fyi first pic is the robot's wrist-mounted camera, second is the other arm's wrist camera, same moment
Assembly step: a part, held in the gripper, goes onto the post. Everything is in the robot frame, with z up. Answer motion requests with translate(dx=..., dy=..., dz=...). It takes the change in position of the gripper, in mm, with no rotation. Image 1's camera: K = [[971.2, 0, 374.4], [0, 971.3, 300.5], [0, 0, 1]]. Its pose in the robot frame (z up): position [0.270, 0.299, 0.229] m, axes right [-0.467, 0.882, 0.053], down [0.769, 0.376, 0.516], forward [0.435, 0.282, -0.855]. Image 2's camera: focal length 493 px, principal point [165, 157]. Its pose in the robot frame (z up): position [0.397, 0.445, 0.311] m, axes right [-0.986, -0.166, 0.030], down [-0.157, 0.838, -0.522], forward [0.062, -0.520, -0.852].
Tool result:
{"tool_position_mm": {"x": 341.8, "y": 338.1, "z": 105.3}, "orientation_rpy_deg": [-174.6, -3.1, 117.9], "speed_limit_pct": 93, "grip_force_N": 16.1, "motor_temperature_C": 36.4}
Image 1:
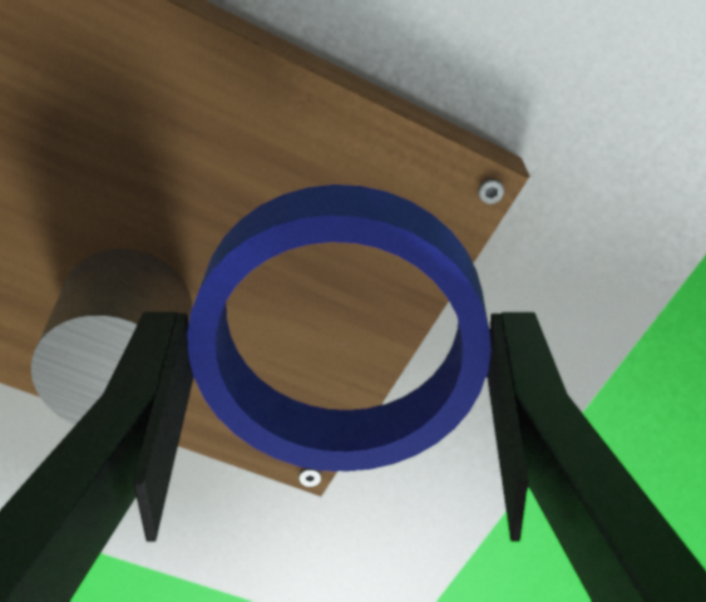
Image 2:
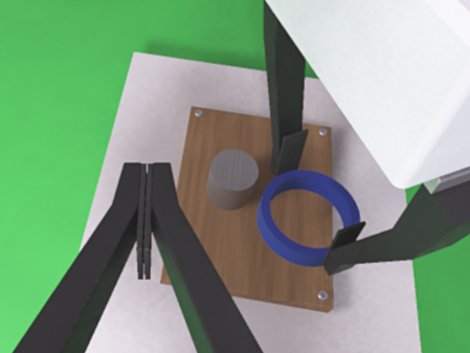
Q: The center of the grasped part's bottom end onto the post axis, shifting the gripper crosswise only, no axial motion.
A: translate(dx=34.5, dy=-28.6, dz=0.0)
